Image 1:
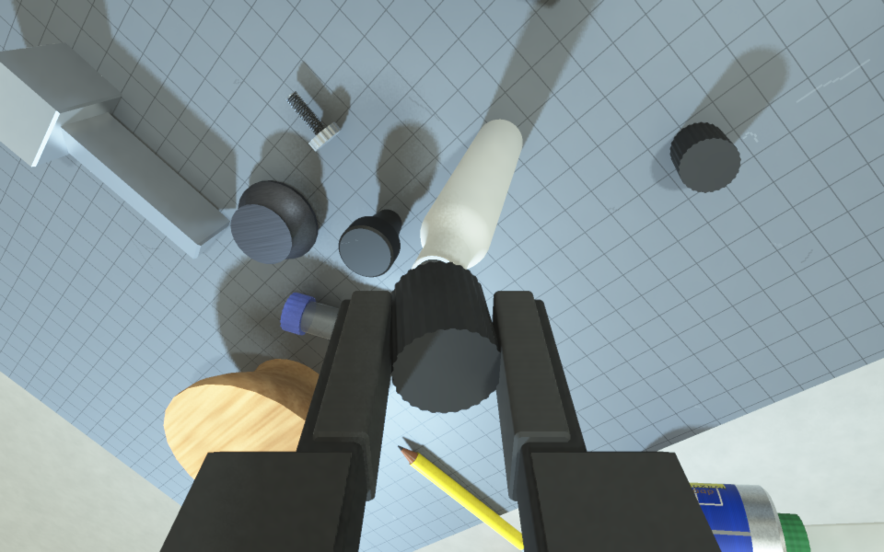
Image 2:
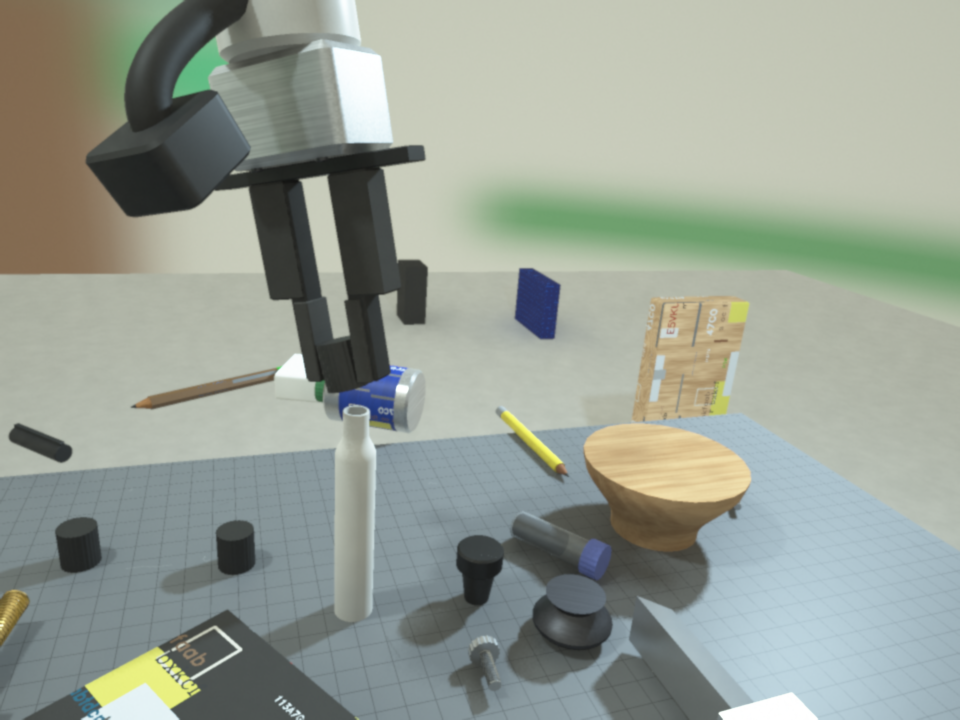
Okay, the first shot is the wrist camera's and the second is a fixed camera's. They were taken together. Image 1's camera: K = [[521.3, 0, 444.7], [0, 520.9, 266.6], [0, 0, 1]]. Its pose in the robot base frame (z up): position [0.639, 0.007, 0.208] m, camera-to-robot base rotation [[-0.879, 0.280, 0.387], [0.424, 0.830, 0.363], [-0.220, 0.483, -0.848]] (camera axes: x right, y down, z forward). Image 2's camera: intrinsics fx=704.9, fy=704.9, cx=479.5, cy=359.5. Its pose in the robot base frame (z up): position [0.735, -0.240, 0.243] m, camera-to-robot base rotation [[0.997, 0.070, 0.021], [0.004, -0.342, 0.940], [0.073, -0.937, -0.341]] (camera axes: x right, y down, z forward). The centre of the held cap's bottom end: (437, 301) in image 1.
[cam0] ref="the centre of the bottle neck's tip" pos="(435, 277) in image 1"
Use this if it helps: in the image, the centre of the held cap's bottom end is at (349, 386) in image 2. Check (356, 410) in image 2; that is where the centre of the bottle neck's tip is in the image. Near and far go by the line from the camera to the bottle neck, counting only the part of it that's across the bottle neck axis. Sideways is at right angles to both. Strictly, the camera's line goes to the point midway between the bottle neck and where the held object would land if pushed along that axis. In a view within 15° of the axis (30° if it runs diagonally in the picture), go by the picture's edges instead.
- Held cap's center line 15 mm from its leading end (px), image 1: (444, 348)
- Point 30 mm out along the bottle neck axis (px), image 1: (395, 362)
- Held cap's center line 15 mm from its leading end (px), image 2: (340, 354)
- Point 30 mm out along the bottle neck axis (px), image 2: (357, 347)
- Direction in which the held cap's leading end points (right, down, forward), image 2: [0.20, 0.96, 0.18]
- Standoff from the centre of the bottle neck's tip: 11.3 mm
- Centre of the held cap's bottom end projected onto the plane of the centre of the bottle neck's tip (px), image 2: (348, 410)
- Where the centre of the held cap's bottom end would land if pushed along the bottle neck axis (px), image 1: (448, 274)
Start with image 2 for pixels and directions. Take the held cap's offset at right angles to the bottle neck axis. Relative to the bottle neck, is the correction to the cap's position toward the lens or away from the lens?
Toward the lens
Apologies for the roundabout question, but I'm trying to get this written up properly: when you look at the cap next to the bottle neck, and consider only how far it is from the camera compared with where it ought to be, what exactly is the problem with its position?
It's too far from the camera
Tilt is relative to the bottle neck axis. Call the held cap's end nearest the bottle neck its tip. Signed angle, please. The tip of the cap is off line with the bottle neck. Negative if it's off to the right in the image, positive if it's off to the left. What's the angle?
-14°
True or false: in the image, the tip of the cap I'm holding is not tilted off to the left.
True
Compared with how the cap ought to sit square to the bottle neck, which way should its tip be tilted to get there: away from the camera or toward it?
Away from the camera
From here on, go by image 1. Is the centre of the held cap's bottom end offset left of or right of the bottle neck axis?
Right
